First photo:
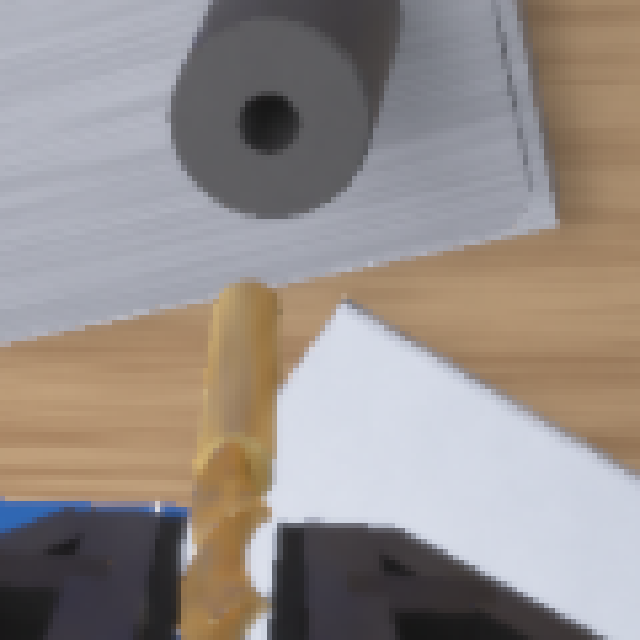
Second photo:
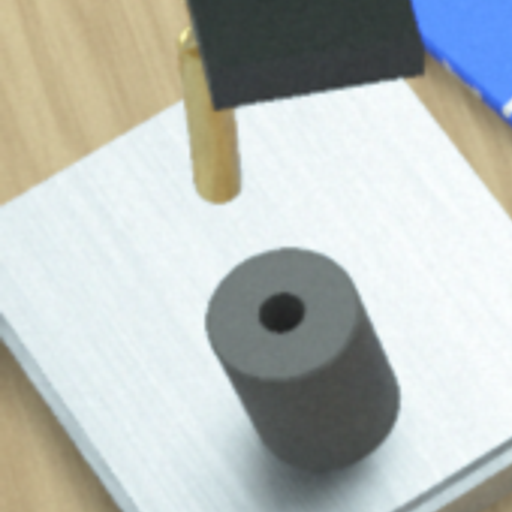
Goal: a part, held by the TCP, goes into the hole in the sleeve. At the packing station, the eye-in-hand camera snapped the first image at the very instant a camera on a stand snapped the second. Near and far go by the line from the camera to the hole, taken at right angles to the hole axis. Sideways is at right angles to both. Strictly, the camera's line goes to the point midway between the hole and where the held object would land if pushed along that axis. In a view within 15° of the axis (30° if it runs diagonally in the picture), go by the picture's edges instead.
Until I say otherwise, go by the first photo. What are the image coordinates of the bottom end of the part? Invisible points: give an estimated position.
[247, 311]

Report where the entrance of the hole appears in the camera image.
[269, 123]

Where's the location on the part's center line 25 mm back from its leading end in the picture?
[237, 435]

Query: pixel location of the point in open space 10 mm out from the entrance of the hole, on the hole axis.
[251, 174]

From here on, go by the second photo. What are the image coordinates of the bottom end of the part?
[218, 185]

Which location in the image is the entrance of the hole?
[281, 312]

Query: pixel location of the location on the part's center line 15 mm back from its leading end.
[211, 120]

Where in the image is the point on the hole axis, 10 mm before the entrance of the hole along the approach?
[260, 270]

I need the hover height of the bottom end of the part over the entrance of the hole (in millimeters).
34.1

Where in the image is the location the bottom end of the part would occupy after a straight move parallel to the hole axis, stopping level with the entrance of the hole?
[293, 337]

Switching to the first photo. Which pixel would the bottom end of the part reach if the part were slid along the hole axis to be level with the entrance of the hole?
[310, 120]

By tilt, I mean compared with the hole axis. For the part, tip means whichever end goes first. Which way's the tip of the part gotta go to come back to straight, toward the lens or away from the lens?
Toward

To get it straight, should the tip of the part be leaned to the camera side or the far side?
Lean it 12° to the camera side.

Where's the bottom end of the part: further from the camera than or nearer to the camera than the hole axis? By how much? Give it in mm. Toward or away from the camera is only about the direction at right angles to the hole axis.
1.5 mm nearer

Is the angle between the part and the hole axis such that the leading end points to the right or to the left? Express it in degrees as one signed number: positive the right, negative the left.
-4

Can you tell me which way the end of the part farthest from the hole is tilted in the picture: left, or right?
Right

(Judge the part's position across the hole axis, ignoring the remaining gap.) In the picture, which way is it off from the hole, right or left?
right

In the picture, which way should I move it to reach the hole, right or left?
left
